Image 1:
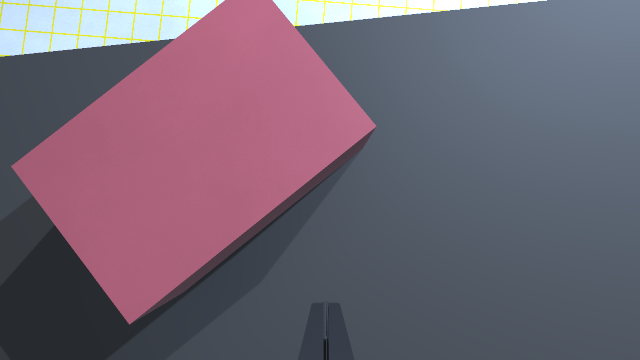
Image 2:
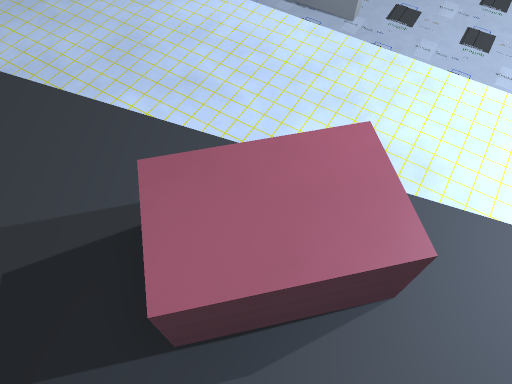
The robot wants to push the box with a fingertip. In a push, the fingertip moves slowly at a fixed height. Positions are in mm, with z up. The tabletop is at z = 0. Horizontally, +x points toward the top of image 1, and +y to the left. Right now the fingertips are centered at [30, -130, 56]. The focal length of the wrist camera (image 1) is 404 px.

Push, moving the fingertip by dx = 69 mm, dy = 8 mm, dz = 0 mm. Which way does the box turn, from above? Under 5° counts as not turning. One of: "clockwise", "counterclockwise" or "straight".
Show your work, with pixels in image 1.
The push goes from [325, 311] to [305, 139].
In image 1, it goes mostly up.
The center of mass is at [214, 156]. Projected to the push's height, it's at [196, 148].
The push's line passes right of the center of mass.
Pushing up, right of the center of mass, turns it counterclockwise.
Answer: counterclockwise
